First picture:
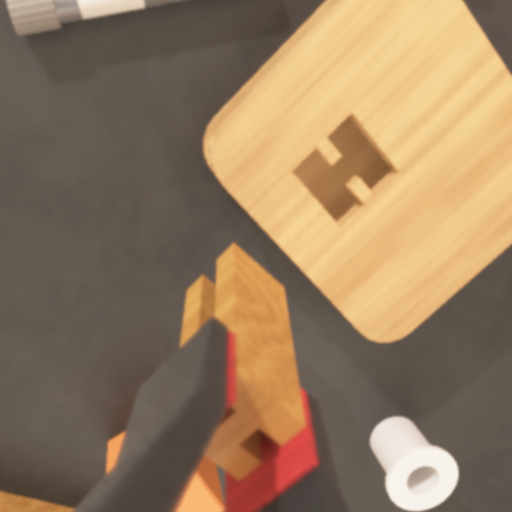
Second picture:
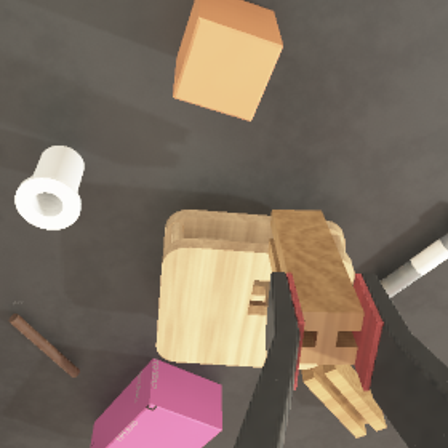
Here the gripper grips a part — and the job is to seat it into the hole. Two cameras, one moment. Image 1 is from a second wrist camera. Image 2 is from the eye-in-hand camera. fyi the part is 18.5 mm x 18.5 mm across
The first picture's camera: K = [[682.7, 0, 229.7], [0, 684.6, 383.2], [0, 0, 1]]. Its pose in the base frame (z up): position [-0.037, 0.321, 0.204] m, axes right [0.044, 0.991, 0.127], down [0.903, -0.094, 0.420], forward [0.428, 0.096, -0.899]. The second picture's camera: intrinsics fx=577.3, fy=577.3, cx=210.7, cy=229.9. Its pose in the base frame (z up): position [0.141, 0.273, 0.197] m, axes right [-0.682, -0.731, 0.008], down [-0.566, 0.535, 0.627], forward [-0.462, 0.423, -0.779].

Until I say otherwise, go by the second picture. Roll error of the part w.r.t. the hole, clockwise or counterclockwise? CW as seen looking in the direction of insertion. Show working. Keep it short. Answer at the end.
Across its tip, its midline runs from (269, 231) to (318, 232)
Matched to the hole, that would run from (270, 229) to (318, 234)
So it's rolled about 4° counterclockwise
Final answer: counterclockwise

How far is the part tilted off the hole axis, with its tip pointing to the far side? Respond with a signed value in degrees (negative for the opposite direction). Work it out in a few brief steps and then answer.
Tip at (294, 231)
50 mm back along its center line: (318, 311)
If it were straight, that would be at (313, 333)
The difference has a component of 19.3 px to the near side
At about 2.19 px/mm, that's 19.3 / 2.19 = 8.8 mm
Its back end leans asin(8.8 / 50) = 10° that way, so its tip points to the far side
Final answer: +10

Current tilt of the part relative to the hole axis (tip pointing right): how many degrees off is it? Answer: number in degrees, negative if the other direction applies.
-3

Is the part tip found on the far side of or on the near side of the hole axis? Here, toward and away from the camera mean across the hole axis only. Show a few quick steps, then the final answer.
The second picture: tip at (294, 231), hole at (274, 299)
The first picture: tip at (235, 288), hole at (346, 172)
Let g be the gap along the axis, d the offset away from the second picture's camera, and s the offset to the right in the second picture
s ≈ 12.0 mm
In the second picture it looks -24.3 mm out along the axis: 0.72 g + 0.69 d - 0.02 s = -24.3
In the first picture it looks 39.2 mm across the axis (down is positive): -1.0 d - 0.07 s = 39.2
Solving: g = 5.0 mm, d = -40.0 mm
Final answer: near side

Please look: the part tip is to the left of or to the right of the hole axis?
right

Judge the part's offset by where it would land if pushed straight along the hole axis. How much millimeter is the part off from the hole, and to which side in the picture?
12.0 mm to the right
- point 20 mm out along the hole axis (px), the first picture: (370, 184)
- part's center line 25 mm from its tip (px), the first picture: (236, 333)
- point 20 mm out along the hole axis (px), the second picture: (278, 335)
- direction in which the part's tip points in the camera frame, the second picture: [-0.02, -0.47, 0.88]
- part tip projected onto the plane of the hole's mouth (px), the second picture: (292, 223)
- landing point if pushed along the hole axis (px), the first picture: (232, 283)

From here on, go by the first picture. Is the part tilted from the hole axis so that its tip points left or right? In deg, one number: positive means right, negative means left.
+7

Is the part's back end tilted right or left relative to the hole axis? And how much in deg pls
7° left
